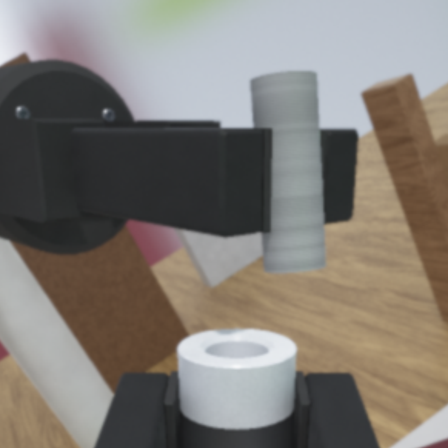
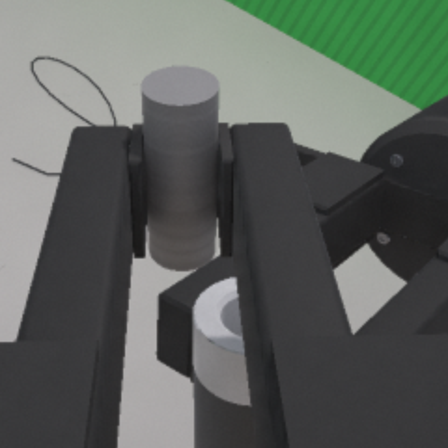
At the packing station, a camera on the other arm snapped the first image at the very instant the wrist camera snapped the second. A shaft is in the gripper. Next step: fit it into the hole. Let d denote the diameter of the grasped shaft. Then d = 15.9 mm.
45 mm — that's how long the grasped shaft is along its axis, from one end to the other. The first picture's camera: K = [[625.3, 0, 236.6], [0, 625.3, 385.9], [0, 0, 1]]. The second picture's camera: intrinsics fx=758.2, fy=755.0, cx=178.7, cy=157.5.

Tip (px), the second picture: (182,247)
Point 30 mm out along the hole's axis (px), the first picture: (237,224)
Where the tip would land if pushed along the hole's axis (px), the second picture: (183,306)
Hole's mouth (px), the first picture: (237,345)
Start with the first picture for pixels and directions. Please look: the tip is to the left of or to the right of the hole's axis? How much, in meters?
0.0144 m right
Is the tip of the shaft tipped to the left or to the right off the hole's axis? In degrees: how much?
5° right
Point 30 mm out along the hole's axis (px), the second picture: (257,208)
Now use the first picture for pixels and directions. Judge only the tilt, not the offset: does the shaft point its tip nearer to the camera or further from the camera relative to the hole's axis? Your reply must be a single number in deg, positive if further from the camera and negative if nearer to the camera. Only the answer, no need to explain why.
-5
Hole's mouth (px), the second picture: (254,312)
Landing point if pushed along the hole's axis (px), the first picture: (292,334)
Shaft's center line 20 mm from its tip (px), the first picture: (289,187)
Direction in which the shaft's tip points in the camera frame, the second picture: [0.01, 0.81, 0.59]
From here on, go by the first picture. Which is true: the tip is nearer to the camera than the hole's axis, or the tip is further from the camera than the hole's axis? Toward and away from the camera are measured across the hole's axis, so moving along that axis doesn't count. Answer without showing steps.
Further
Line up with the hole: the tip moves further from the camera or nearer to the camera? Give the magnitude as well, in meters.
0.0099 m nearer
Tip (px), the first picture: (294,268)
